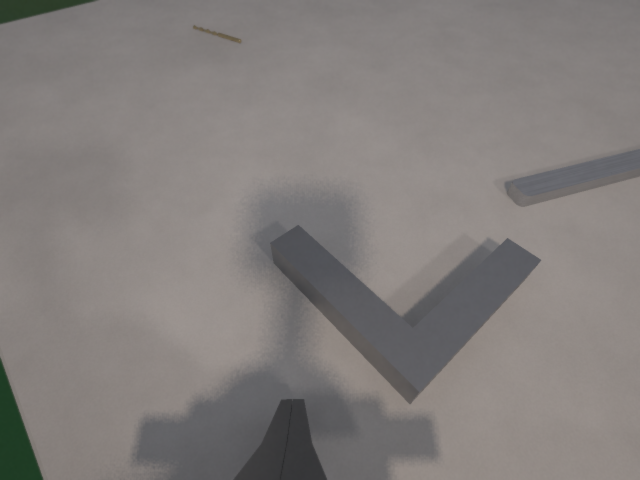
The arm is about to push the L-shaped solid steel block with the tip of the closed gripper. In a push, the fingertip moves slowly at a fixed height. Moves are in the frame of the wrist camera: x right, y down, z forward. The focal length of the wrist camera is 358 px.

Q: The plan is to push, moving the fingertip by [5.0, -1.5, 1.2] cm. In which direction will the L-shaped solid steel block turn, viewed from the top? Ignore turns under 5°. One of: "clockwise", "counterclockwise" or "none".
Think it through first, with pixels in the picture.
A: The push goes from [292, 405] to [416, 355].
In the picture, it goes mostly right.
The center of mass is at [403, 303].
The push's line passes below the center of mass.
Pushing right, below the center of mass, turns it counterclockwise.
Answer: counterclockwise

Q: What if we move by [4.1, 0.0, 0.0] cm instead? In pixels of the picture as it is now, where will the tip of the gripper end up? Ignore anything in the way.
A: [399, 405]

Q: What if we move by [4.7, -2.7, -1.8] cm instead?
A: [431, 349]

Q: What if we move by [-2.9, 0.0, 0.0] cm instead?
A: [217, 405]

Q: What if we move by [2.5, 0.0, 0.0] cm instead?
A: [359, 405]
